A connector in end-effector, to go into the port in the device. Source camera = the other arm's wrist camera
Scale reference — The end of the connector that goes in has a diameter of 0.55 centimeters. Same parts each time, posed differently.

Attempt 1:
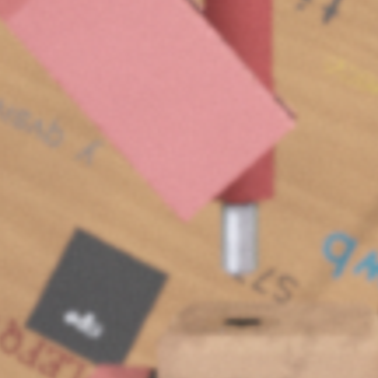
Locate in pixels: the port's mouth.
[242, 322]
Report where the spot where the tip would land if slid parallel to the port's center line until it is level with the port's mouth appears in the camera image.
[241, 322]

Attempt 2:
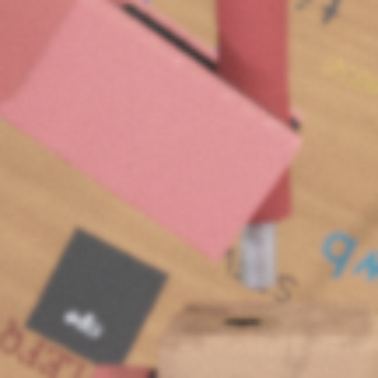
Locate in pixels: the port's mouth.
[242, 322]
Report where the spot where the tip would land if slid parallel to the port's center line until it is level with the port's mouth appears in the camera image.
[259, 317]

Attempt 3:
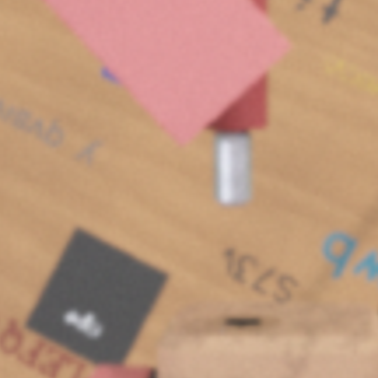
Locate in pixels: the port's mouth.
[242, 322]
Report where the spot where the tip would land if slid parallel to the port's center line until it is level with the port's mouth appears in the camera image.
[235, 325]

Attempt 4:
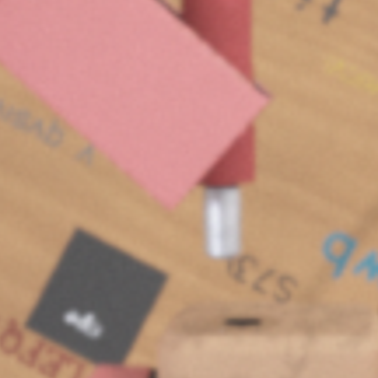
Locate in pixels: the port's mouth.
[242, 322]
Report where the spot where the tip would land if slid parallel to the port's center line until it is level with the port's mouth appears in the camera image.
[224, 322]

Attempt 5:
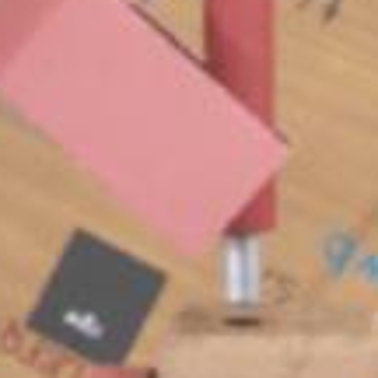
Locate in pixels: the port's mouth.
[242, 322]
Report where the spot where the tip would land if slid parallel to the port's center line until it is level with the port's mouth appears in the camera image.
[242, 322]

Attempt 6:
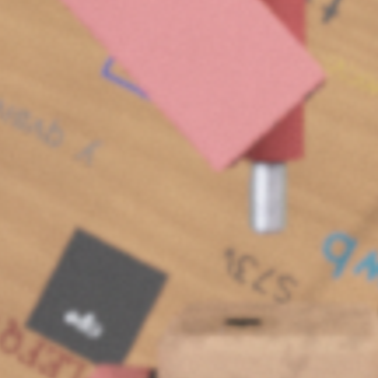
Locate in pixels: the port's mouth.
[242, 322]
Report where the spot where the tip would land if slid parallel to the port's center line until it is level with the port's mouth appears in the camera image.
[268, 319]

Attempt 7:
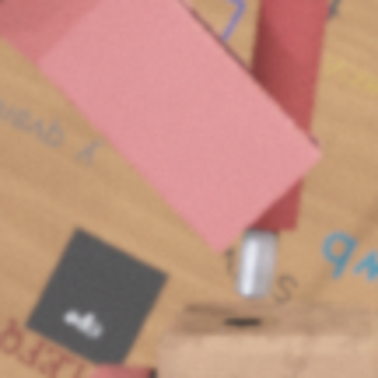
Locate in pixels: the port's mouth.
[242, 322]
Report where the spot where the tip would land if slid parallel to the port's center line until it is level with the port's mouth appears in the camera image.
[252, 316]

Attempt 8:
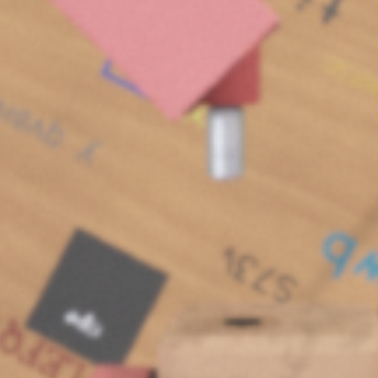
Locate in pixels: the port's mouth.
[242, 322]
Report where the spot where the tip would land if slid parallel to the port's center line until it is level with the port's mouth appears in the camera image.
[228, 322]
